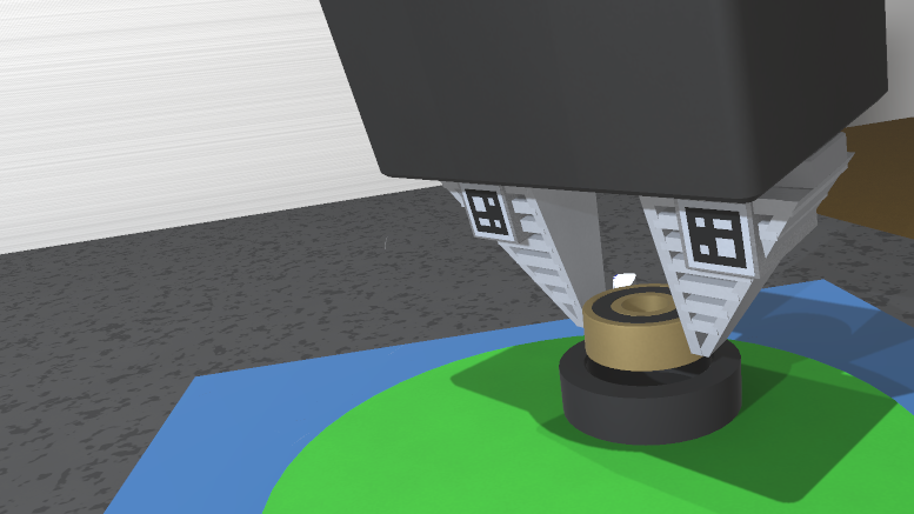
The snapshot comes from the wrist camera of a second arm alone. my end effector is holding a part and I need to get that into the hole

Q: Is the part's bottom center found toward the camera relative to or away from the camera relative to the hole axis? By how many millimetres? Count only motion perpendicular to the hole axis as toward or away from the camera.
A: 0 mm
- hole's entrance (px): (648, 358)
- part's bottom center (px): (647, 344)
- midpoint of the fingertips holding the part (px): (647, 332)
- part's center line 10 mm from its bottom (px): (645, 308)
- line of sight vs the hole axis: 67°
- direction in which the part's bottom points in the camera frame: [0.10, 0.94, 0.34]
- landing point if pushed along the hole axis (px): (648, 358)
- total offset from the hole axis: 0 mm
